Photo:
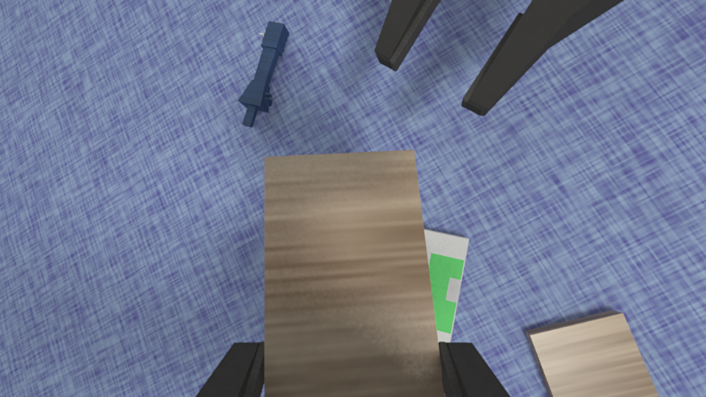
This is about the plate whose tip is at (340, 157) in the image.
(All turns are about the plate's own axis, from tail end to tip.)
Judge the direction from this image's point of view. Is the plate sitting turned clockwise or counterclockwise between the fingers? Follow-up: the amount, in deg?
clockwise, 3°
